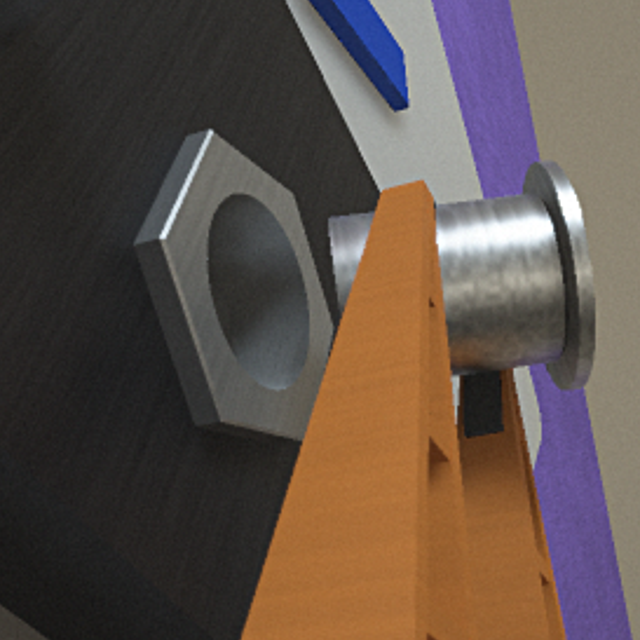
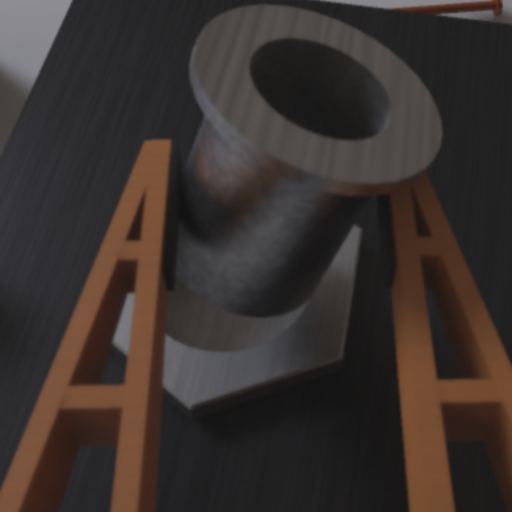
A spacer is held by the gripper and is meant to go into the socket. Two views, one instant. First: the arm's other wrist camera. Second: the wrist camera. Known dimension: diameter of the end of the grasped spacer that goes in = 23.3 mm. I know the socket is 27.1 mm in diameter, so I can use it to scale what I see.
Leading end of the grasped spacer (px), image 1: [339, 304]
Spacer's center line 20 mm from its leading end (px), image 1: [486, 285]
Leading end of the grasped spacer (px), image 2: [242, 249]
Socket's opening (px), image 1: [263, 290]
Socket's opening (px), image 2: [225, 269]
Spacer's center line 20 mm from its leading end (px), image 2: [291, 148]
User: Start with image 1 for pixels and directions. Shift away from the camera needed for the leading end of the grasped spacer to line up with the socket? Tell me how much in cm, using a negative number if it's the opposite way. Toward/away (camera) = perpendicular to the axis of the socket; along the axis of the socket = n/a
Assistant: -0.06
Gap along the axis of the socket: 1.01 cm
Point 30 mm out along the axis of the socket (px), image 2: [212, 145]
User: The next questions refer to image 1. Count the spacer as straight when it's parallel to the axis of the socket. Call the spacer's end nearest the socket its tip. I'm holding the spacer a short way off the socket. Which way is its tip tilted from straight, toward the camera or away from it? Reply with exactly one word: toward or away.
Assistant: toward
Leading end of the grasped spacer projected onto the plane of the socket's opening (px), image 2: [245, 285]
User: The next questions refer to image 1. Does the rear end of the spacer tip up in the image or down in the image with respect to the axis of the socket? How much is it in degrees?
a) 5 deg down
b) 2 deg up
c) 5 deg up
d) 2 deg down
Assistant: a
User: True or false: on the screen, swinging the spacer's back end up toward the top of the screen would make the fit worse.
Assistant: False
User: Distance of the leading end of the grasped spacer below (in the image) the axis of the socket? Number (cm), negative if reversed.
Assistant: +0.41
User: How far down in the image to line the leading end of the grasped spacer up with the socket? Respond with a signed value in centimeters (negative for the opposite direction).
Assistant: -0.41
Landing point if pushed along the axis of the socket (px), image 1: [272, 319]
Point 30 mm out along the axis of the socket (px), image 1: [473, 241]
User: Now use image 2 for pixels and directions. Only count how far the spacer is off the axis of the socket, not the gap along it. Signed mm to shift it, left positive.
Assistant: 2.8 mm
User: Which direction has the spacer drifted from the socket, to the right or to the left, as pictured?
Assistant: It has drifted to the right.
